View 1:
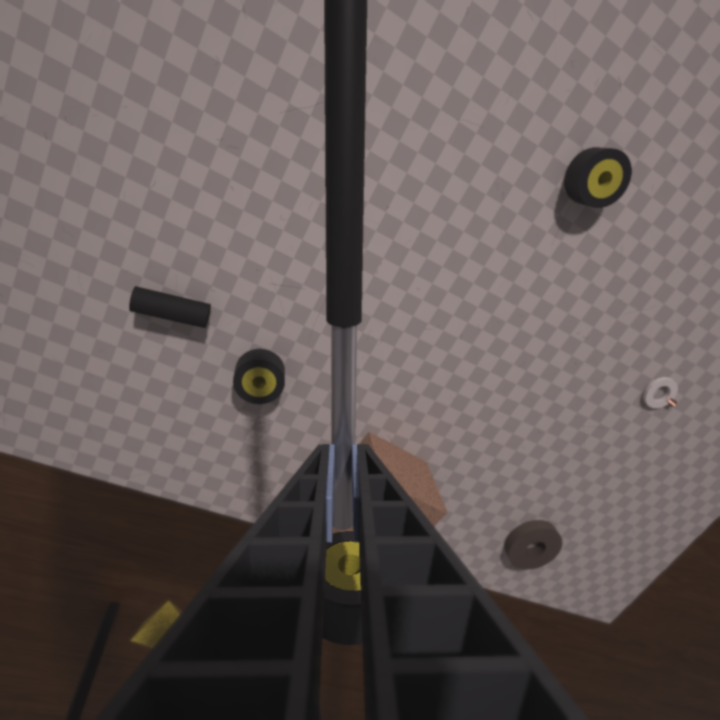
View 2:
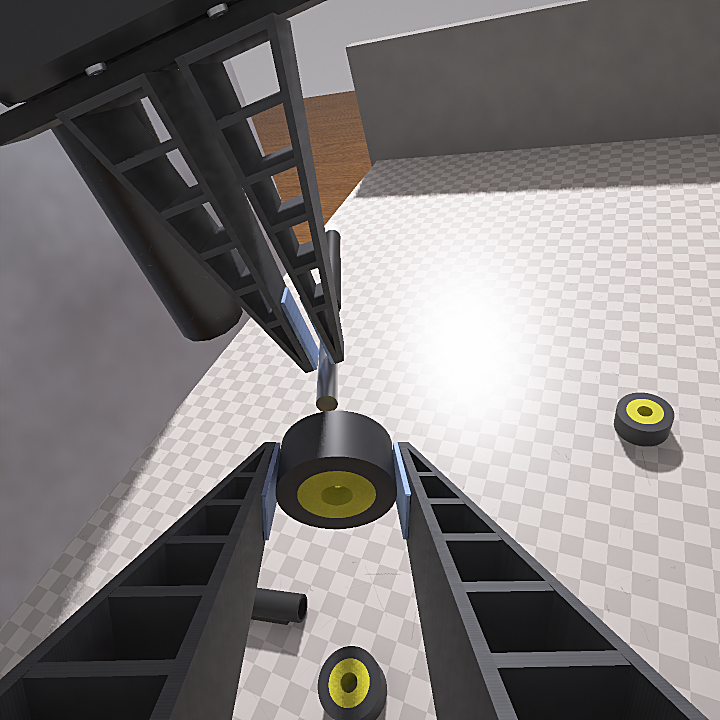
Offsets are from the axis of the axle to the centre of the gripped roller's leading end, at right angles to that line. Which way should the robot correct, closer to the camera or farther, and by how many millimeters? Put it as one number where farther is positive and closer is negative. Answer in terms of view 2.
-1.1 mm
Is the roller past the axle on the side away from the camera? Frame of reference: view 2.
Yes
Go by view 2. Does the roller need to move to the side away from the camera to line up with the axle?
No
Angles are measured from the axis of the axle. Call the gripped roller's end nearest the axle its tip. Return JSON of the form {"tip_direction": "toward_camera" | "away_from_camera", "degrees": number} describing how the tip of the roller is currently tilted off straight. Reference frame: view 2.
{"tip_direction": "toward_camera", "degrees": 4}
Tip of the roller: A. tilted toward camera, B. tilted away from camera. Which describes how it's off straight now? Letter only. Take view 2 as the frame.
A
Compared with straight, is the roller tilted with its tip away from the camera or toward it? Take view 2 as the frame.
It's tilted with its tip toward the camera.
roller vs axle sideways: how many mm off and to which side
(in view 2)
3.5 mm, right
